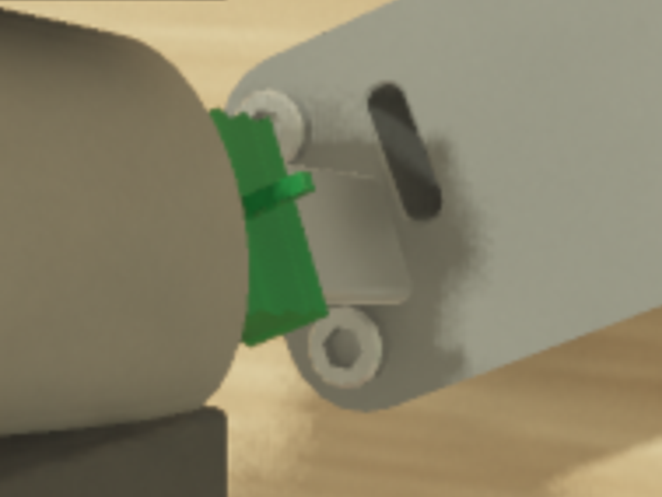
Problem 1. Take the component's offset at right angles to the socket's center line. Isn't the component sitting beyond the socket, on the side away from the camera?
Yes
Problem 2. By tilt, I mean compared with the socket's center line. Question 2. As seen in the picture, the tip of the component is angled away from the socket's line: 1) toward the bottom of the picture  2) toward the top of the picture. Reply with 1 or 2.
1
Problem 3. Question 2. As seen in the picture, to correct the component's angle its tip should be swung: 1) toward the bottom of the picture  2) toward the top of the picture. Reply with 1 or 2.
2
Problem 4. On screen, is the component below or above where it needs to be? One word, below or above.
below
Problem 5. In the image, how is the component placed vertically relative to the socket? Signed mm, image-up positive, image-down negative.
-6.3 mm
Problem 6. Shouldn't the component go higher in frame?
Yes
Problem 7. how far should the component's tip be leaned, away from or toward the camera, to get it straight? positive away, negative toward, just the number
+2.1°
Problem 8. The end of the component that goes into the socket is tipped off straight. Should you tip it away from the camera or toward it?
away
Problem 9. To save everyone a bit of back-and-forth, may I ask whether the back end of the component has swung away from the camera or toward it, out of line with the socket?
Away
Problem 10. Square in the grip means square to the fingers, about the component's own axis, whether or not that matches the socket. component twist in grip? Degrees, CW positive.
-23.5°
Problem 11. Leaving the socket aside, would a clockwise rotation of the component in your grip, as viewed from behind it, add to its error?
No
